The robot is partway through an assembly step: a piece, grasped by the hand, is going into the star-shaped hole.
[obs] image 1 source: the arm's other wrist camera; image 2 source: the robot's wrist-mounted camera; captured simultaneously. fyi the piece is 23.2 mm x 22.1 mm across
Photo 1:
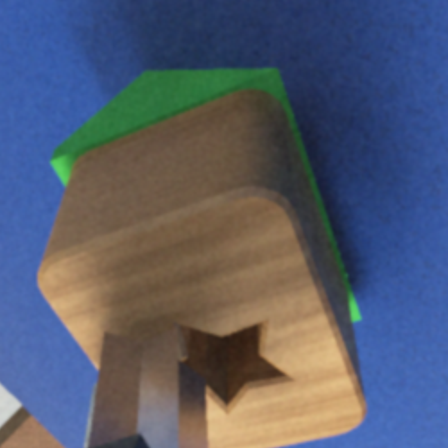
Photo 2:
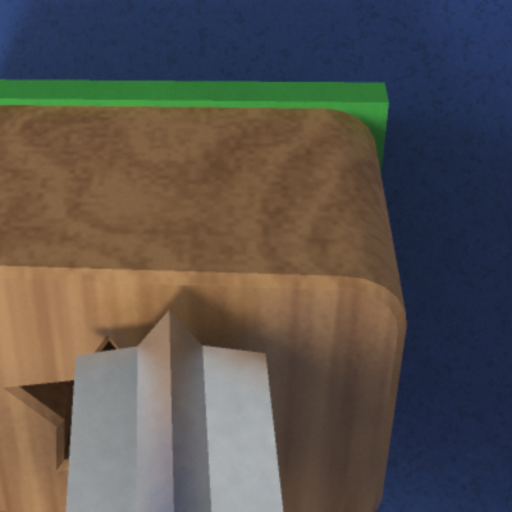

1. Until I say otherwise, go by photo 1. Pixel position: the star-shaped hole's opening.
(223, 366)
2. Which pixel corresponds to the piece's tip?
(146, 368)
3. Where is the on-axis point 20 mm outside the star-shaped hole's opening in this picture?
(222, 443)
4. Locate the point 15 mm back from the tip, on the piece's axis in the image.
(143, 420)
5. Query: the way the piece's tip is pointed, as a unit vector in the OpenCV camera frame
[0.02, -0.65, 0.76]
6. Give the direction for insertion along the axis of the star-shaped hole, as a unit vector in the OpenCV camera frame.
[0.08, -0.73, 0.68]
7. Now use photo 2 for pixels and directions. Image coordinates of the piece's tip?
(170, 373)
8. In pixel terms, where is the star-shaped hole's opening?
(114, 416)
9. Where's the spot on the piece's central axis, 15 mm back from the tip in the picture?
(173, 483)
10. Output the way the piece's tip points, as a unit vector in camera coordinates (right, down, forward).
[0.02, -0.64, 0.77]
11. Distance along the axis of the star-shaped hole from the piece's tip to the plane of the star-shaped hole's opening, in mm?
3.7 mm
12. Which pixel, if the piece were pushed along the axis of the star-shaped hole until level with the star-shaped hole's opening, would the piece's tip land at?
(172, 351)
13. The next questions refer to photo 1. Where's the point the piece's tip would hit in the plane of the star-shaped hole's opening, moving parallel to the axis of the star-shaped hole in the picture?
(148, 355)
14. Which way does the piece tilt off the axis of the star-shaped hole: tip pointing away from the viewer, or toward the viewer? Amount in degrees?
away, 7 degrees
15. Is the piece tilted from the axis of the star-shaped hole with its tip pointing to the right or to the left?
left
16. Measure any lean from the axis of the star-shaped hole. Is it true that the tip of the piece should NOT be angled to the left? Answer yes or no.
yes
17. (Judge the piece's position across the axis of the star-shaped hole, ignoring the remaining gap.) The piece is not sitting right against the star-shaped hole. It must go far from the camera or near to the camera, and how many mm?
Far from the camera, by 1.5 mm.
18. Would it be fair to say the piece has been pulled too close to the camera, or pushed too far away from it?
pulled
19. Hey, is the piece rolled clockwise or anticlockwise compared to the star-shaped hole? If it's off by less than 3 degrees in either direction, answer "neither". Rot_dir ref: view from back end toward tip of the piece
neither
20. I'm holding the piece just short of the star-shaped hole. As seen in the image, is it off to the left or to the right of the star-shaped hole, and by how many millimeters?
To the left, 15.6 mm
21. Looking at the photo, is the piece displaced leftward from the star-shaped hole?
Yes
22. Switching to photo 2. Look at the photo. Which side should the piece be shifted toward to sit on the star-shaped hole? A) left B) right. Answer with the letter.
A
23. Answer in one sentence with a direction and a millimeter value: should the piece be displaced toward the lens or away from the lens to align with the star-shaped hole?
It should be displaced 14.2 mm away from the lens.
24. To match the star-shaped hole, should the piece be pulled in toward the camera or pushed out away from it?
Pushed out
